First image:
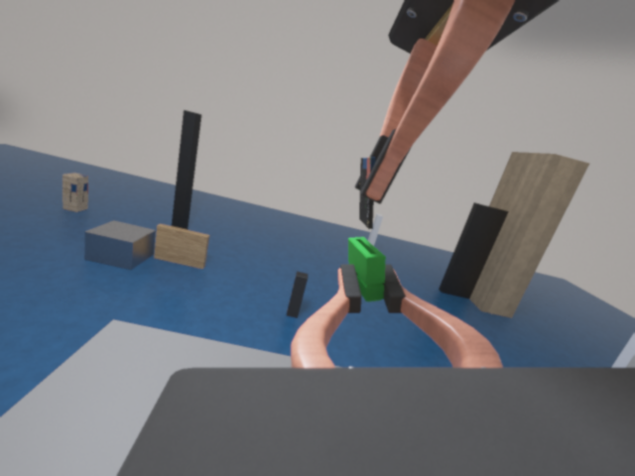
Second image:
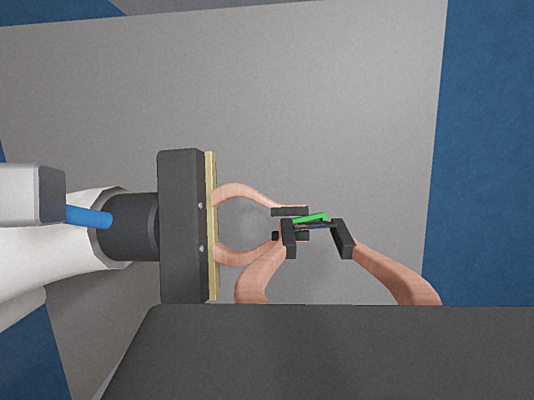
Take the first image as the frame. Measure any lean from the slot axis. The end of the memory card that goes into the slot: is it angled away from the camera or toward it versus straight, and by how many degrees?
Toward the camera, 3°
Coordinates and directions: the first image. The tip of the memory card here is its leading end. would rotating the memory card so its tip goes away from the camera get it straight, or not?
yes
